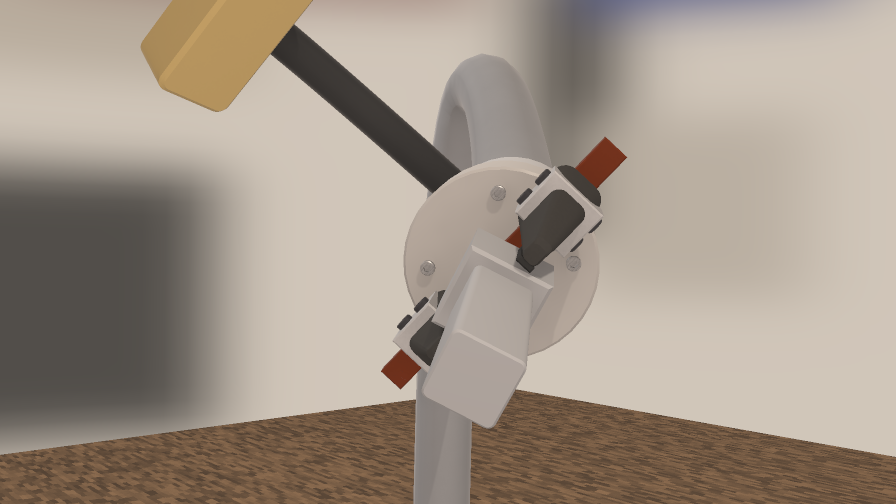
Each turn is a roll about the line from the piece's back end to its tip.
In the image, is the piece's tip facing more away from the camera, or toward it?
Toward
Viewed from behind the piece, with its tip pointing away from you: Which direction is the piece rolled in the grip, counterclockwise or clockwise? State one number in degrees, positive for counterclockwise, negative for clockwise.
-15.8
